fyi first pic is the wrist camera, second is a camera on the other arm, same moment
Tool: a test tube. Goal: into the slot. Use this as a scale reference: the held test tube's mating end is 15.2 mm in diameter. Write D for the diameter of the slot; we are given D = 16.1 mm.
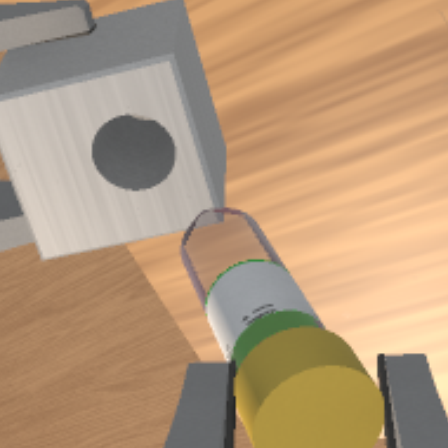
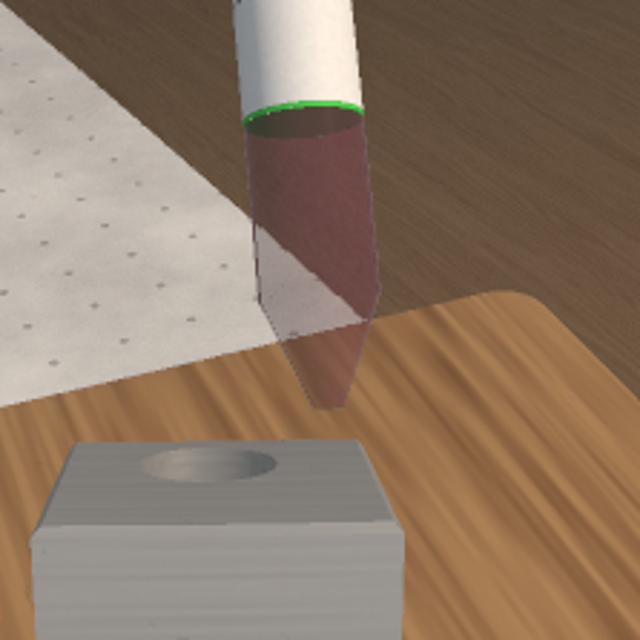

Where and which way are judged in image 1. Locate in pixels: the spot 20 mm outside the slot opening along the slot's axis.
x=123, y=204

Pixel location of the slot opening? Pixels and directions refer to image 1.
x=133, y=153

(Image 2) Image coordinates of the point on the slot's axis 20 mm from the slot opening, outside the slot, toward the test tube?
x=205, y=291

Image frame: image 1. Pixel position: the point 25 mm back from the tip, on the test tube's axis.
x=236, y=273

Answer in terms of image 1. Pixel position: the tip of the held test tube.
x=207, y=218

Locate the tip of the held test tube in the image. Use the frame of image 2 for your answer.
x=328, y=407

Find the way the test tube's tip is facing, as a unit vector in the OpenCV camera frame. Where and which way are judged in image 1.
[-0.25, -0.25, 0.94]

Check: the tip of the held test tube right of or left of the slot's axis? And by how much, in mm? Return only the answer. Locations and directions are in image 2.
right, 14.3 mm

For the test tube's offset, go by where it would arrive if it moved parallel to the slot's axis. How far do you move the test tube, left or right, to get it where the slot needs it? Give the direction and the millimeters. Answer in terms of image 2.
14.3 mm left

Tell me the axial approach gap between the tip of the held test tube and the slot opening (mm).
4.2 mm

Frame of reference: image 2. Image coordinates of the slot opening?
x=208, y=463

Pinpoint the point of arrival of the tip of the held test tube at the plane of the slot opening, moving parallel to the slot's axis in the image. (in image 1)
x=207, y=207

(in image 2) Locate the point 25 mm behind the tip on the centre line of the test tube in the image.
x=311, y=207

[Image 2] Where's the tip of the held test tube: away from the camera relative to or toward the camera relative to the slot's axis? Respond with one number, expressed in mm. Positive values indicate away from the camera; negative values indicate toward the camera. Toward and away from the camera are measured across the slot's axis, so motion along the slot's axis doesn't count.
11.1

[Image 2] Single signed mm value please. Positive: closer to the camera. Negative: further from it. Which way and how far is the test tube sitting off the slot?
-11.1

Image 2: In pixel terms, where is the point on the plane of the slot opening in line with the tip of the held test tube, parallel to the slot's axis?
x=328, y=441

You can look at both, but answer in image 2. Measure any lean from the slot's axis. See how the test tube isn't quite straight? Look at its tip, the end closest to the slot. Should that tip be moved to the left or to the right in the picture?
Left

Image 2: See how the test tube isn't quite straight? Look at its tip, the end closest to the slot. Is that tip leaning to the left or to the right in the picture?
Right

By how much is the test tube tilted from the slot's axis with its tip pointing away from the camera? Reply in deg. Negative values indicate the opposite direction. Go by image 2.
-15

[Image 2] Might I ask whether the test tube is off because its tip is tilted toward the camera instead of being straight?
Yes
